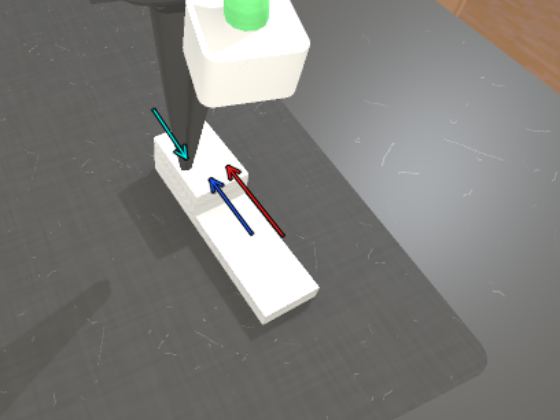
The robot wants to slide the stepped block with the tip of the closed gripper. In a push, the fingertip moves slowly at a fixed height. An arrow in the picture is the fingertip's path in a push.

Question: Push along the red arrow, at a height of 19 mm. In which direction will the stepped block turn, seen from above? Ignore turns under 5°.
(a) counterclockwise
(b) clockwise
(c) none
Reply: a
